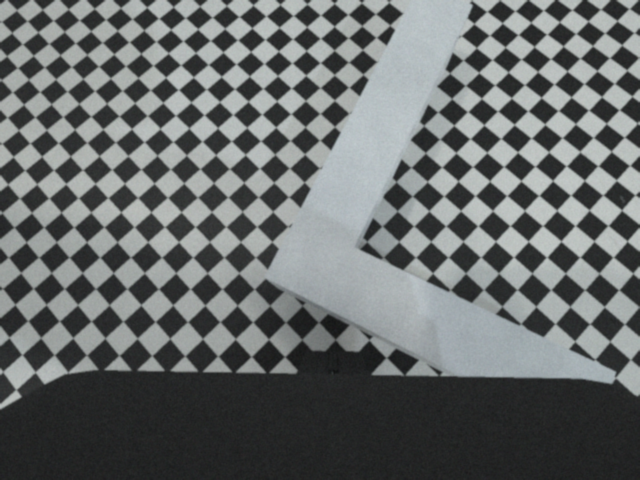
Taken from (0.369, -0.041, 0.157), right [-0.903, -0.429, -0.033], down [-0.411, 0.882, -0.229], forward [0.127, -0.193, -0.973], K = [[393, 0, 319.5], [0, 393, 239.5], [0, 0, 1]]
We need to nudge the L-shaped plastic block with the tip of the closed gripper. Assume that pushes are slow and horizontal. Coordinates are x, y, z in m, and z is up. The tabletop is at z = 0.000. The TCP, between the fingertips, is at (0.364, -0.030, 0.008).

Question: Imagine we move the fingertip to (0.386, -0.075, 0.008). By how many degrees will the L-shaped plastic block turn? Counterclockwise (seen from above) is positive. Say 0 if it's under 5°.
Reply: -14

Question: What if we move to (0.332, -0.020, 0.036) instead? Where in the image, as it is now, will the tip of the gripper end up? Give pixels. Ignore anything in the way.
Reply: (419, 461)
